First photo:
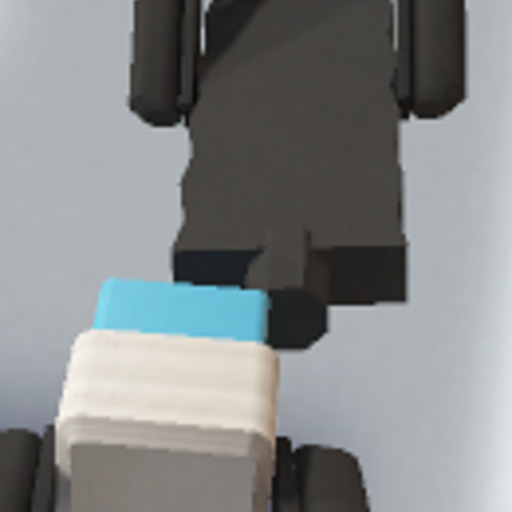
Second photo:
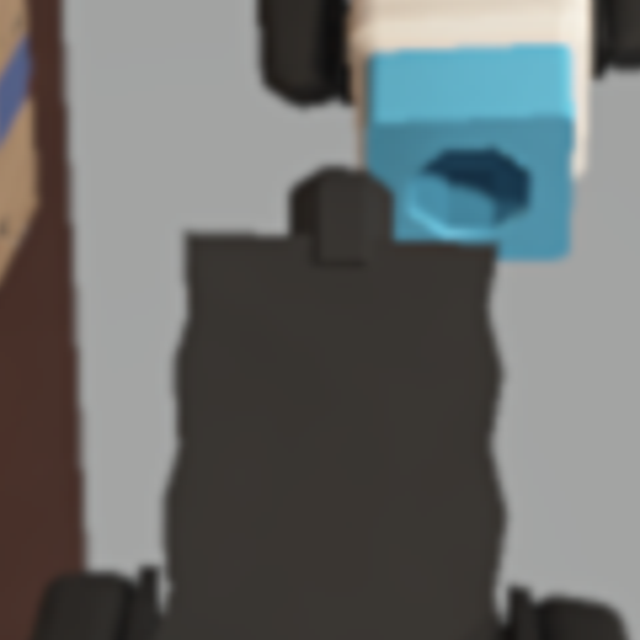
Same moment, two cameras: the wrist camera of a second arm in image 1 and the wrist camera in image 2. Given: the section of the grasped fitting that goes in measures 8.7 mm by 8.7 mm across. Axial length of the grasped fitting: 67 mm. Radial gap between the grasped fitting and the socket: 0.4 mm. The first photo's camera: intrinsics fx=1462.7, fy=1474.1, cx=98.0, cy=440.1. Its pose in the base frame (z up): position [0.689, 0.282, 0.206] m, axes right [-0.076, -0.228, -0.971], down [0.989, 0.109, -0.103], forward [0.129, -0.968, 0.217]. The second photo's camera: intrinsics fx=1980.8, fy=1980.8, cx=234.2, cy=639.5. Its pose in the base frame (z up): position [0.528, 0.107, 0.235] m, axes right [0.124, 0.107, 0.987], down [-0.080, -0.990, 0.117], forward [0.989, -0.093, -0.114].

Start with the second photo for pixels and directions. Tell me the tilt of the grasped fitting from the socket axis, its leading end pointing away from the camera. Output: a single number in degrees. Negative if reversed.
0
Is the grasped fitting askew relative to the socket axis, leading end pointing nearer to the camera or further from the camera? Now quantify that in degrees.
0°
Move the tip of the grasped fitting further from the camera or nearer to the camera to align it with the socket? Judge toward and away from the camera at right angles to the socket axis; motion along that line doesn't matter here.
Further
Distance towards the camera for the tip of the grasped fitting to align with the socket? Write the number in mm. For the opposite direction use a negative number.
-2.1
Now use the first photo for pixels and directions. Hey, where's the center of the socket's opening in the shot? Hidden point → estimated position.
(182, 349)
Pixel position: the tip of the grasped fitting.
(287, 320)
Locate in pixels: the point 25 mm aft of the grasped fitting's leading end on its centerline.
(292, 186)
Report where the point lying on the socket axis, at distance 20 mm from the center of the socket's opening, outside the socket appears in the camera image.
(197, 238)
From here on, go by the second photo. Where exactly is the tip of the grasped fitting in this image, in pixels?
(341, 202)
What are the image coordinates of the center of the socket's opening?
(470, 193)
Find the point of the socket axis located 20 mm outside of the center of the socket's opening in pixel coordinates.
(471, 379)
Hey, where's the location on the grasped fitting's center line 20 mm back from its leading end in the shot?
(336, 391)
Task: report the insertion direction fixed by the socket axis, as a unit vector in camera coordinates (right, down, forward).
[0.06, -0.85, 0.52]
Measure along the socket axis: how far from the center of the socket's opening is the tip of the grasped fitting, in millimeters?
3.0 mm
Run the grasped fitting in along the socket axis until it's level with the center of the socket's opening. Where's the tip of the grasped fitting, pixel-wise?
(342, 176)
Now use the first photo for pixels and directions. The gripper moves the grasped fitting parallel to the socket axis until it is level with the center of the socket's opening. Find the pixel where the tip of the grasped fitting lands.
(286, 338)
